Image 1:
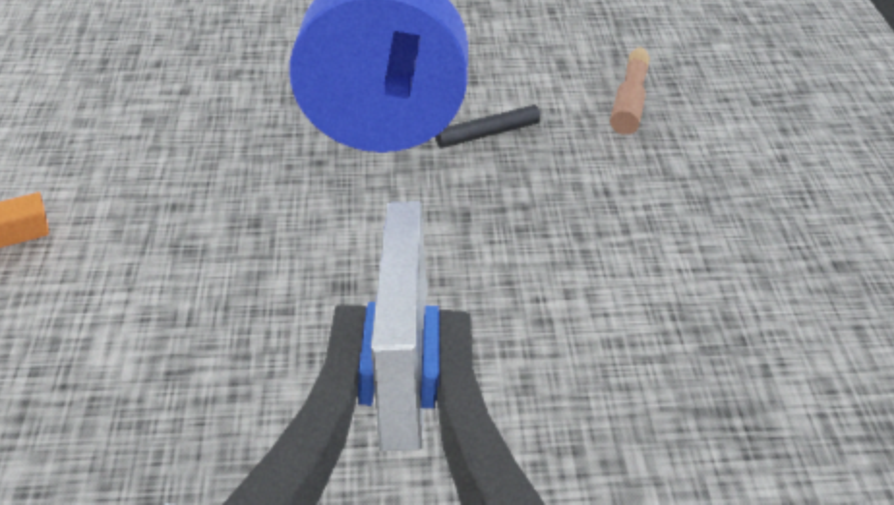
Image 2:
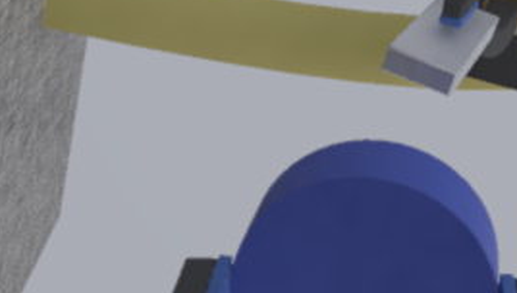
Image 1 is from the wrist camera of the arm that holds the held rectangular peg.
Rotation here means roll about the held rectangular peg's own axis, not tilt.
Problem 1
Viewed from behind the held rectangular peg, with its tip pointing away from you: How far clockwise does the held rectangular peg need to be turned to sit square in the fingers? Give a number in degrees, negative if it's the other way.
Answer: 6.8
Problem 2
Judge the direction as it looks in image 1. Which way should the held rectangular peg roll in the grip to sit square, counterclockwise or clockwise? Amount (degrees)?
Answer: clockwise, 6.8°
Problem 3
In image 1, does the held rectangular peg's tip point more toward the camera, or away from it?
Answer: away
